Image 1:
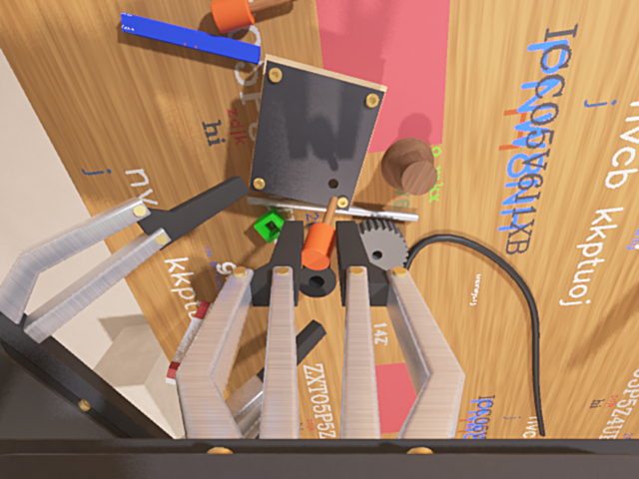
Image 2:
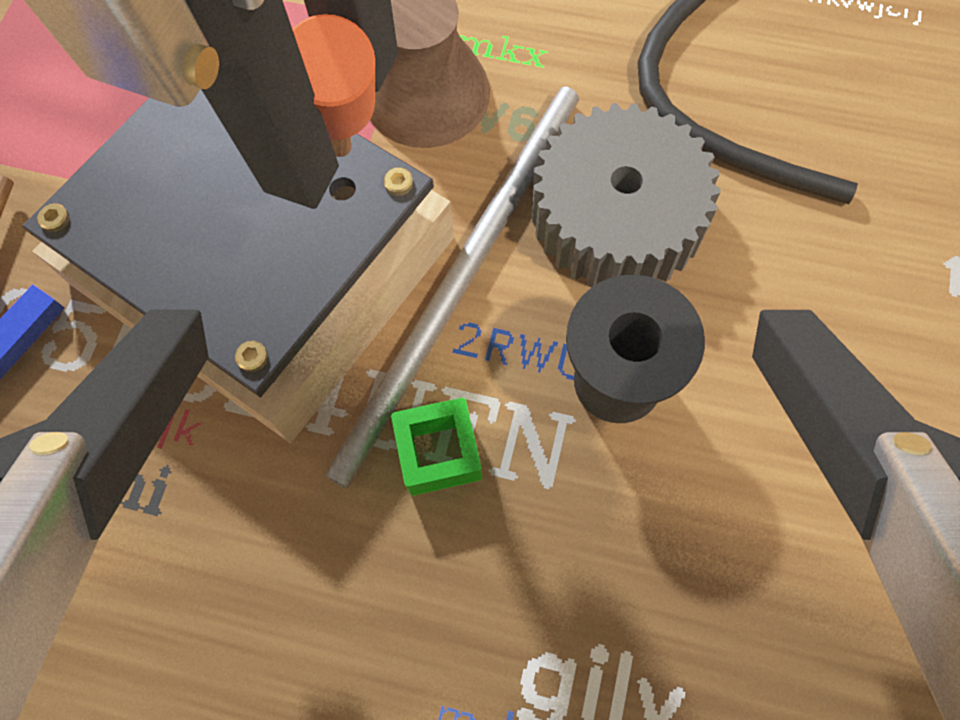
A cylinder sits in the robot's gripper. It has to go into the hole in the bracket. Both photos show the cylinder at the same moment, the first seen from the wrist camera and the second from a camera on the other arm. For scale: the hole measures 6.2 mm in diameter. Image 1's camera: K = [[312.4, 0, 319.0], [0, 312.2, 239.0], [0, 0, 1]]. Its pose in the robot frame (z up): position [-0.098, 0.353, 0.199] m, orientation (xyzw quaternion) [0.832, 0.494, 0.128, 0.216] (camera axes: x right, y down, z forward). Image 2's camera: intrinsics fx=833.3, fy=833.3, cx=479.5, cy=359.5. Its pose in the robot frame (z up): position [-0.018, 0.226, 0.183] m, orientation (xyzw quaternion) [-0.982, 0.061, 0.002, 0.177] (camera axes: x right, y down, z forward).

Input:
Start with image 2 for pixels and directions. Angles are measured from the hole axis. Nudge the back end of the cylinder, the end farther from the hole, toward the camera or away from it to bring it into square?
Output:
Away from it
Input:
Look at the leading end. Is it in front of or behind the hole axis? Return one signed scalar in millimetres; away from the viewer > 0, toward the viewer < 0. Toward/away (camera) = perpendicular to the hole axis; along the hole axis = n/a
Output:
-2.1
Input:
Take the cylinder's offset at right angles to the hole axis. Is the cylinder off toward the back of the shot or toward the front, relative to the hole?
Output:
Toward the front
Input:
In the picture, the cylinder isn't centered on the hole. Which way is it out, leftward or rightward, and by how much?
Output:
Rightward, 2.3 mm
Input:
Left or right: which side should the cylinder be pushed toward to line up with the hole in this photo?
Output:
left
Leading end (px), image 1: (334, 200)
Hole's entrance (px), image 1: (333, 183)
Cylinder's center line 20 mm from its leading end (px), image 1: (326, 223)
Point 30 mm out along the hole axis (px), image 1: (335, 203)
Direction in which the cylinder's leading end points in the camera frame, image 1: [0.23, -0.68, 0.70]
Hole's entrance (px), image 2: (342, 188)
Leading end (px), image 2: (340, 145)
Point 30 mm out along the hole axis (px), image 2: (314, 104)
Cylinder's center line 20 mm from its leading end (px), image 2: (335, 113)
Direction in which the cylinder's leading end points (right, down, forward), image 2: [-0.13, 0.03, 0.99]
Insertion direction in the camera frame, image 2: [0.03, 0.35, 0.94]
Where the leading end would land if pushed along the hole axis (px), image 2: (354, 193)
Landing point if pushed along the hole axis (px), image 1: (333, 188)
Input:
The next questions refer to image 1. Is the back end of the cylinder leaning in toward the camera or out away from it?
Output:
away
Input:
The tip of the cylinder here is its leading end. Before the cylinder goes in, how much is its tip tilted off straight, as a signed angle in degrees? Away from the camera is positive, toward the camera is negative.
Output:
-13°
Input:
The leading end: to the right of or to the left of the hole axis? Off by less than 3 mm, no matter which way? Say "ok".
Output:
ok
